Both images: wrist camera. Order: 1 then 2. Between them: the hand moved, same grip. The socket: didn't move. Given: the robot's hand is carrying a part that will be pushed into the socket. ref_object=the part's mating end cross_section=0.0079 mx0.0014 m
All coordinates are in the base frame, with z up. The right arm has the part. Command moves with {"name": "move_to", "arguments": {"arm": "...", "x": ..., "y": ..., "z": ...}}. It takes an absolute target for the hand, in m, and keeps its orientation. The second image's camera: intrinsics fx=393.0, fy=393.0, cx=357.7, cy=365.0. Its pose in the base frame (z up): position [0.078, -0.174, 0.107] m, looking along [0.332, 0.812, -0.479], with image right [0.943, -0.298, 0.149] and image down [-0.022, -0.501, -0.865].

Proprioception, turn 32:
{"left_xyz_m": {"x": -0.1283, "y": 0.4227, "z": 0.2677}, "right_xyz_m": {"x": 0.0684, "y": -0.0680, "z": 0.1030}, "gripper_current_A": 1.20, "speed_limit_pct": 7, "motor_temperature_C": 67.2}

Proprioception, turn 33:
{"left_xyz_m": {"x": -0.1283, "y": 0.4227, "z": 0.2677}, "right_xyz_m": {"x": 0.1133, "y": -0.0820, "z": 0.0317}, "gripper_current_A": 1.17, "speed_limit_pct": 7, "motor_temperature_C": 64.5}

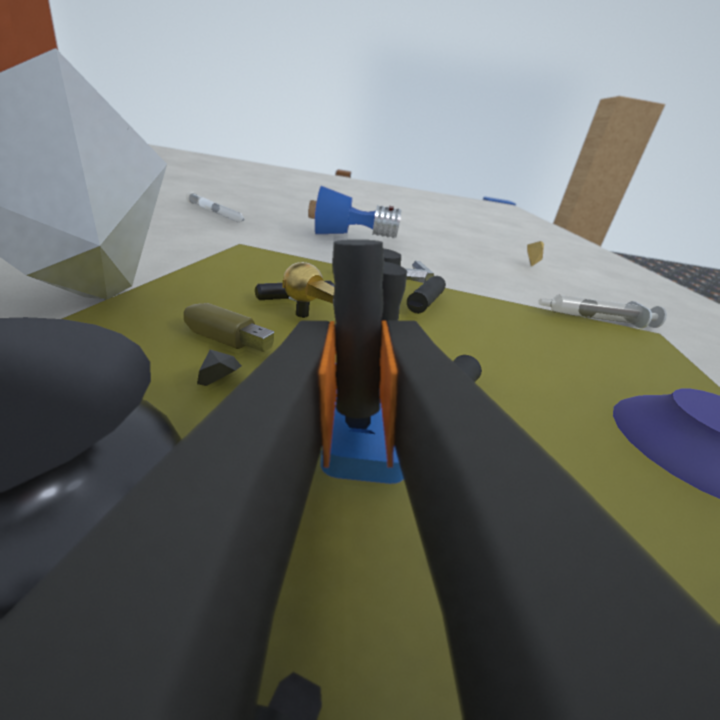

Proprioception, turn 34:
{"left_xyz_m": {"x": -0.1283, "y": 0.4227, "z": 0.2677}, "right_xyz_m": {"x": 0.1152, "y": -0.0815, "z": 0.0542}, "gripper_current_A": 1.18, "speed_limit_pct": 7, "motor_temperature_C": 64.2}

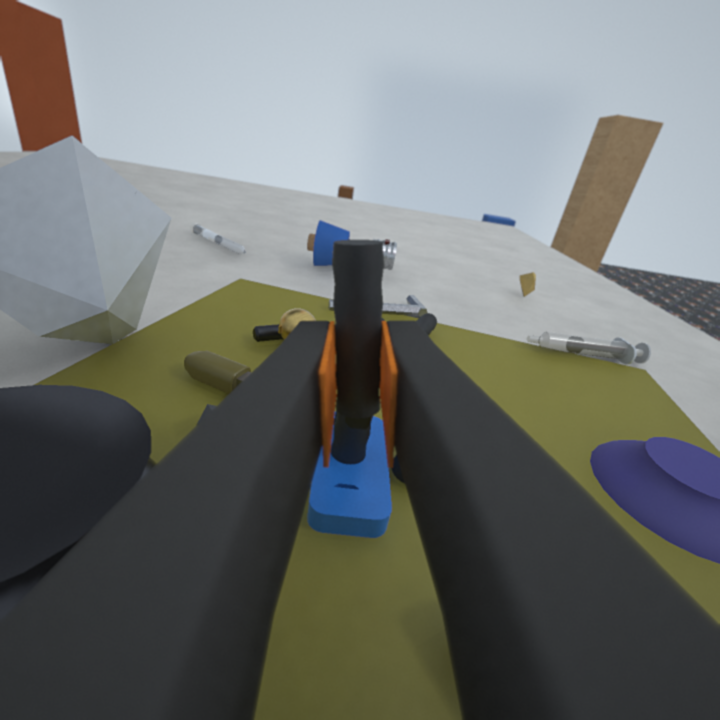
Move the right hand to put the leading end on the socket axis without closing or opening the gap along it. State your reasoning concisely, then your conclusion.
Now at {"x": 0.1152, "y": -0.0815, "z": 0.0542}
Move by {"x": -0.0001, "y": 0.0001, "z": 0.0000}
x: 0.1152 - 0.0001 = 0.1151
y: -0.0815 + 0.0001 = -0.0814
z: 0.0542 + 0.0000 = 0.0542
=> {"name": "move_to", "arguments": {"arm": "right", "x": 0.1151, "y": -0.0814, "z": 0.0542}}
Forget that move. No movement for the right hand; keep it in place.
{"name": "move_to", "arguments": {"arm": "right", "x": 0.1152, "y": -0.0815, "z": 0.0542}}
